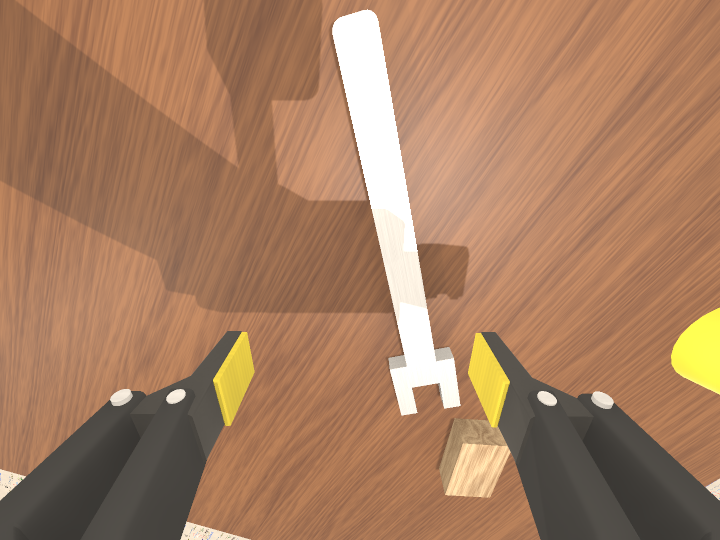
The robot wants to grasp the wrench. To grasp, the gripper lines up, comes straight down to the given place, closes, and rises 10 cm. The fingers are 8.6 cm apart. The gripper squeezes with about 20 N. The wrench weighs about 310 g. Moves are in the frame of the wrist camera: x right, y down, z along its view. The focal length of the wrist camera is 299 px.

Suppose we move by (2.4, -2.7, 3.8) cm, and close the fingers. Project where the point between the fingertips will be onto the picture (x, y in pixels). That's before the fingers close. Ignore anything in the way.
(406, 280)

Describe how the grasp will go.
It's held firmly, and lifts cleanly.
